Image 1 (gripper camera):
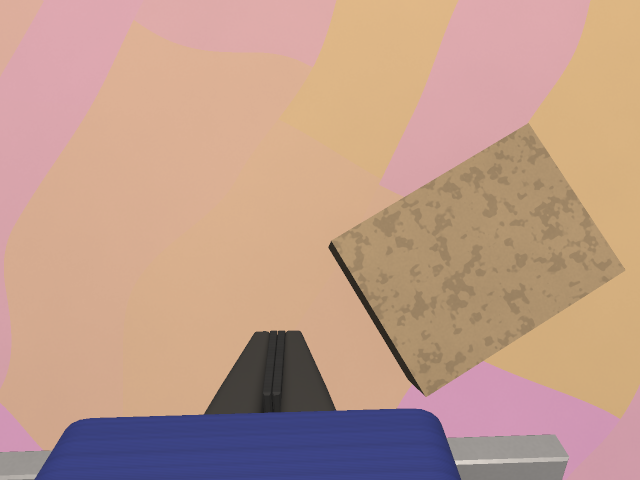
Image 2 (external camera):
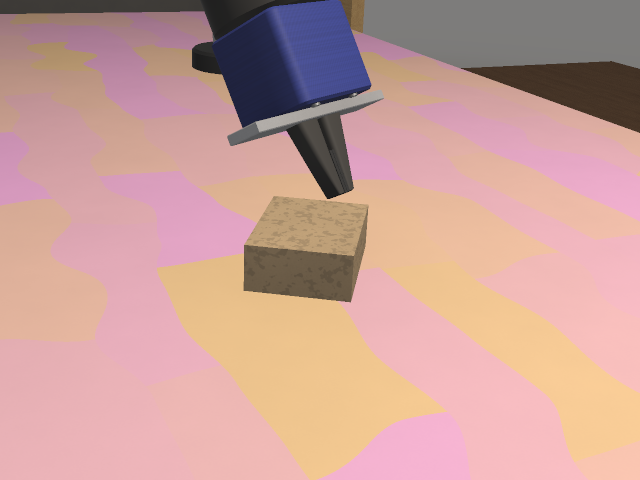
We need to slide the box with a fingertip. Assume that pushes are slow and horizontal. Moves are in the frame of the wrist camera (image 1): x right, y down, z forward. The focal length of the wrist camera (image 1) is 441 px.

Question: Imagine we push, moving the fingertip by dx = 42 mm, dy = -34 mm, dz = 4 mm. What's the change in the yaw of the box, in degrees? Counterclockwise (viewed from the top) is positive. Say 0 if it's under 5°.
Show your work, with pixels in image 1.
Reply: The push goes from [278, 345] to [418, 229].
In image 1, it goes mostly right.
The center of mass is at [464, 257]. Projected to the push's height, it's at [471, 256].
The push's line passes above the center of mass.
Pushing right, above the center of mass, turns it clockwise.
Answer: -21

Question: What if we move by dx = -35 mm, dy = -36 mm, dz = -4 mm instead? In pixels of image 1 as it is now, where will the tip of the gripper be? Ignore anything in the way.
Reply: [155, 221]
